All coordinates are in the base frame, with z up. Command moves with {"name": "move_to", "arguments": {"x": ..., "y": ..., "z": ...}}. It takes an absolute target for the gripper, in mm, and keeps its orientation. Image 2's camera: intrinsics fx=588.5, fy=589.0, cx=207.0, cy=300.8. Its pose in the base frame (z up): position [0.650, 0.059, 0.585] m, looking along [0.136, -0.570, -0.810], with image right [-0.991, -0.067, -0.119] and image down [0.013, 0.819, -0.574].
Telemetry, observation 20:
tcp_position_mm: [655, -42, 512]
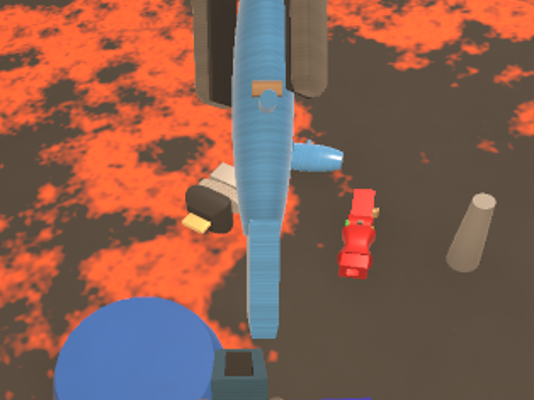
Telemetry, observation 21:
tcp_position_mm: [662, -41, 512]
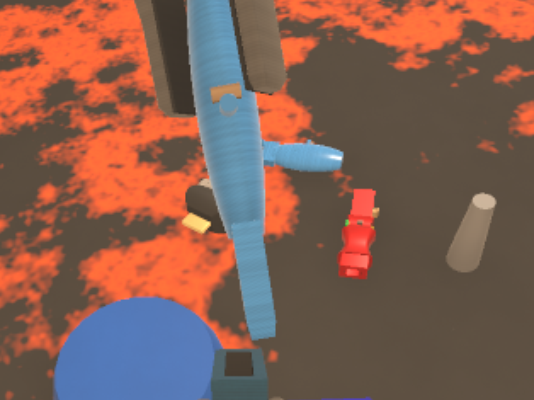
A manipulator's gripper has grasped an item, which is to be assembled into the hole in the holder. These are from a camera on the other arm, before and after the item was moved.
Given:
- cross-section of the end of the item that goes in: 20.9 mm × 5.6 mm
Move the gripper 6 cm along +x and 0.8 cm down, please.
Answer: {"name": "move_to", "arguments": {"x": 722, "y": -41, "z": 504}}
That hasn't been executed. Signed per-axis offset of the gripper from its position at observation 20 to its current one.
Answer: [7, 1, 0]
